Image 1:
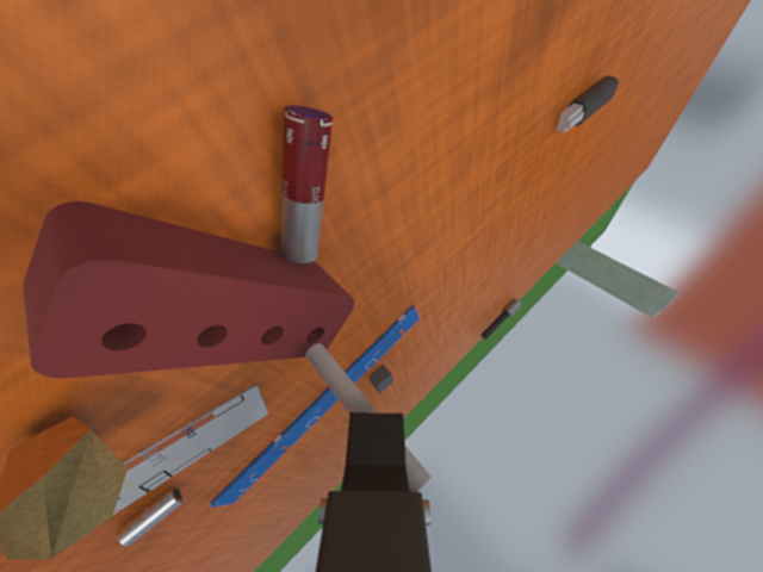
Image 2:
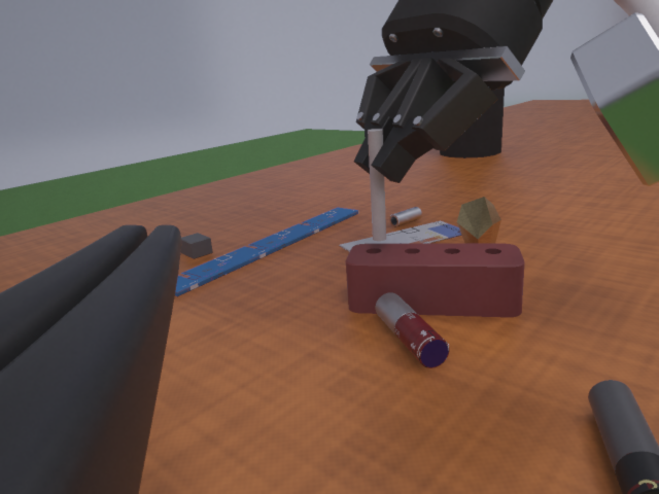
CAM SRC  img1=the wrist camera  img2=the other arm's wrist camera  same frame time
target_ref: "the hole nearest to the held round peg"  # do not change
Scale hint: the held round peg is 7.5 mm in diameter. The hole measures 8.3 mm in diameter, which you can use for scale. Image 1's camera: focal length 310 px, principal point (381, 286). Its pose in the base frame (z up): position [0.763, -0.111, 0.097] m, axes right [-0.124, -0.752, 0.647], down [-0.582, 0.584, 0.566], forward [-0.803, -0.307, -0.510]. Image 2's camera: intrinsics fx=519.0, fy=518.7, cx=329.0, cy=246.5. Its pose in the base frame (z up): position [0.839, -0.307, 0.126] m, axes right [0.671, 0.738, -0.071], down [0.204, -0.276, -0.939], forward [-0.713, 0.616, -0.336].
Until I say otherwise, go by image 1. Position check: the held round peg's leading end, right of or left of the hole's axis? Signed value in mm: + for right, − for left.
-4.3

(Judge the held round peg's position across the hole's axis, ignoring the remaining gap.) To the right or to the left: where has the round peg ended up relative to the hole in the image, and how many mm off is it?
To the left, 4.3 mm

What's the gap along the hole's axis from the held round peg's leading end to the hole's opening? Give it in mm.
5.8 mm

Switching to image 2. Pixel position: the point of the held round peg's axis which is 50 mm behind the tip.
(375, 145)

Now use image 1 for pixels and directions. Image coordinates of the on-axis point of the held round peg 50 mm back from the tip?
(403, 463)

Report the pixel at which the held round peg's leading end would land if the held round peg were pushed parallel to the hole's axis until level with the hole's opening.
(306, 341)

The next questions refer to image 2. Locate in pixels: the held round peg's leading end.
(379, 238)

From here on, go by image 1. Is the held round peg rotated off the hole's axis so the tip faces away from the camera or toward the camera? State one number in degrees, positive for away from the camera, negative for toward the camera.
0

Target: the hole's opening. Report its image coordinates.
(315, 335)

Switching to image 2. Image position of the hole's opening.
(373, 250)

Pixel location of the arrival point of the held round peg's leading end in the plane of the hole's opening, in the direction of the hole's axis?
(380, 248)

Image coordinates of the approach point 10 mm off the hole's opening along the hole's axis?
(372, 233)

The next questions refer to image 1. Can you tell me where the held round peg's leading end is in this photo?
(314, 351)

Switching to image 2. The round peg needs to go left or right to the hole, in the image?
Left
